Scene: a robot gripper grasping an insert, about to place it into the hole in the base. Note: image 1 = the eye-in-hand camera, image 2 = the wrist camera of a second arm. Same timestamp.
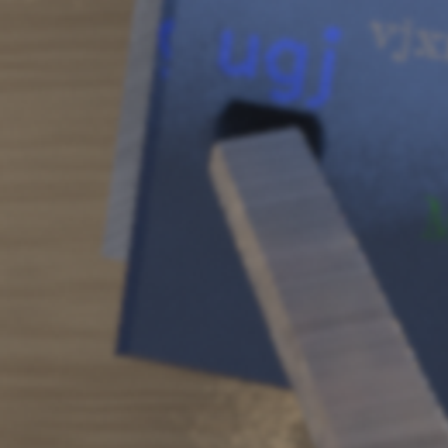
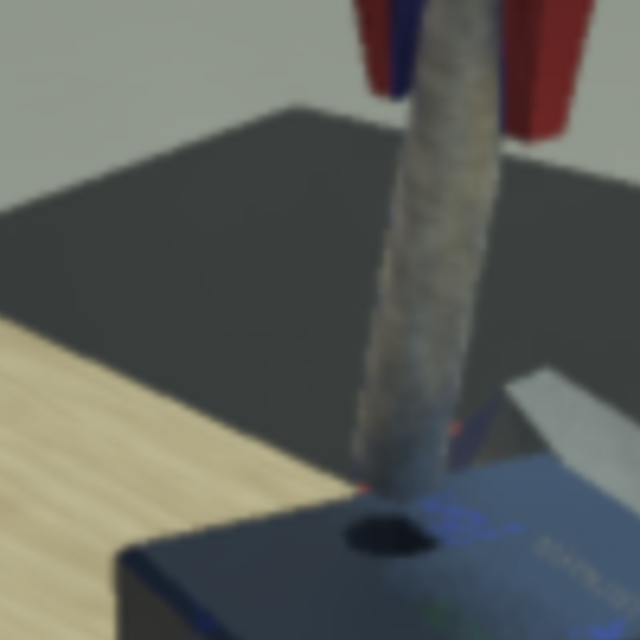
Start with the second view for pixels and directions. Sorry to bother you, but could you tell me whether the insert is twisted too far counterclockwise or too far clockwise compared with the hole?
Counterclockwise

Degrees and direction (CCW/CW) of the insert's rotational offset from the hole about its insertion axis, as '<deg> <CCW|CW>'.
13.5 CCW

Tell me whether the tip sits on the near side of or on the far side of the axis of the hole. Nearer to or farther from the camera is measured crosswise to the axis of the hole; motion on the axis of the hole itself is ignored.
far side

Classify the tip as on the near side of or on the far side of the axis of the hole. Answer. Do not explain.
far side

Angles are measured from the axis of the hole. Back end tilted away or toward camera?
toward
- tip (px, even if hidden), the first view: [258, 159]
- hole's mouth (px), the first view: [269, 139]
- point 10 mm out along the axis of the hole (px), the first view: [266, 189]
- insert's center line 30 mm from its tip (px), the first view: [345, 356]
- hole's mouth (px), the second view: [393, 533]
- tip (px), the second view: [396, 475]
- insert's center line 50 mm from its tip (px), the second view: [468, 56]
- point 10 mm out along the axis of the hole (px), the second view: [393, 446]
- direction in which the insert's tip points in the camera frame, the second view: [-0.12, 0.74, 0.66]
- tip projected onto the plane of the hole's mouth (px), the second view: [395, 528]
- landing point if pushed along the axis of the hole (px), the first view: [260, 129]
